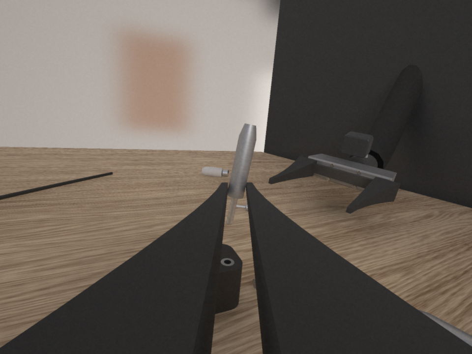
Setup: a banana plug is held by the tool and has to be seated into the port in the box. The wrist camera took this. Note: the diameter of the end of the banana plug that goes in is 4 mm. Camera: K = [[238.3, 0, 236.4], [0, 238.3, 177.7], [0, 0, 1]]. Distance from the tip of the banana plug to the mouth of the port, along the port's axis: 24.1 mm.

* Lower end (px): (229, 223)
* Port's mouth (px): (227, 262)
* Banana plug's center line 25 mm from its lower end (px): (237, 184)
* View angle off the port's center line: 57°
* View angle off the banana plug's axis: 66°
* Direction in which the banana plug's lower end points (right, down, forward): [-0.20, 0.95, 0.22]
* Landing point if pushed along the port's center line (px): (226, 259)
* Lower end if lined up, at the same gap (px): (230, 225)
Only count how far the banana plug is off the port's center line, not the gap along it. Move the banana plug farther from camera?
No
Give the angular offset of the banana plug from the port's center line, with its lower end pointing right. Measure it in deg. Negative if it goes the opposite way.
-7
